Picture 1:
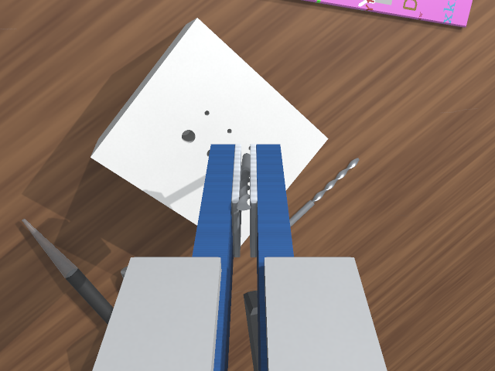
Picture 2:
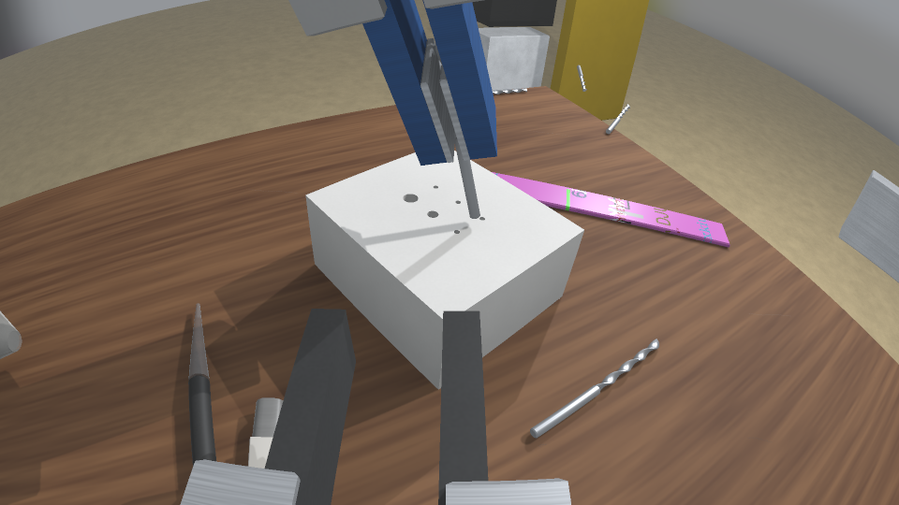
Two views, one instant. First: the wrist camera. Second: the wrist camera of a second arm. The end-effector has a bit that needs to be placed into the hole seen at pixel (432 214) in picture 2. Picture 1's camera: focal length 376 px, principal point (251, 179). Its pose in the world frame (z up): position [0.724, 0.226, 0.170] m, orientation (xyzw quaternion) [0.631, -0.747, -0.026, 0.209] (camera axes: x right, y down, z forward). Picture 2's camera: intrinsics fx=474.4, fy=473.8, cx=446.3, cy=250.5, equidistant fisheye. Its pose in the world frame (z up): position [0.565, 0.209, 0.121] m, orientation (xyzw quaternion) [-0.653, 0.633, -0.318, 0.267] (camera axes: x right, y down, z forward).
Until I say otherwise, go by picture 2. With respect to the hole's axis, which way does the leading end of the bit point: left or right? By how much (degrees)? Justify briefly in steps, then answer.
Leading end at (475, 216)
10 mm back along its center line: (469, 188)
If it were straight, that would be at (479, 189)
The difference has a component of 9.3 px left
At about 3.37 px/mm, that's 9.3 / 3.37 = 2.8 mm
Its back end leans asin(2.8 / 10) = 16° that way, so its leading end points right
Final answer: Right, 16 degrees
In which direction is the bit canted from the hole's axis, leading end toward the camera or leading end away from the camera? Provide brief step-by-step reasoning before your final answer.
If it were straight, the bit would be seen about 54° from end-on
It's seen about 59° from end-on
Its back end leans 59 - 54 = 5° away from the camera, so its leading end points toward the camera
Final answer: Toward
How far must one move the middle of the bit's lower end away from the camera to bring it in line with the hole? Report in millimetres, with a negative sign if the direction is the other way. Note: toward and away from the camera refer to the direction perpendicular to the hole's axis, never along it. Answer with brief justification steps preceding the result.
Picture 2: leading end at (475, 216), hole at (432, 214)
Picture 1: leading end at (246, 157), hole at (211, 153)
Let g be the gap along the axis, d the offset away from picture 2's camera, and s the offset to the right in picture 2
s ≈ 13.2 mm
In picture 2 it looks 0.3 mm out along the axis: 0.8 g + 0.6 d - 0.03 s = 0.3
In picture 1 it looks 9.2 mm out along the axis: 0.3 g - 0.81 d + 0.51 s = 9.2
Solving: g = 2.5 mm, d = -2.1 mm
Final answer: 2.1
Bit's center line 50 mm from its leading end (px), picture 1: (244, 194)
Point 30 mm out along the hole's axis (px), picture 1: (229, 177)
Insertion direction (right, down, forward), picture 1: [-0.28, -0.30, 0.91]
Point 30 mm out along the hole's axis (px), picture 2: (439, 129)
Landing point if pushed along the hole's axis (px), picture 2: (474, 223)
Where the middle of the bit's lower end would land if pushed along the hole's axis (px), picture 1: (245, 155)
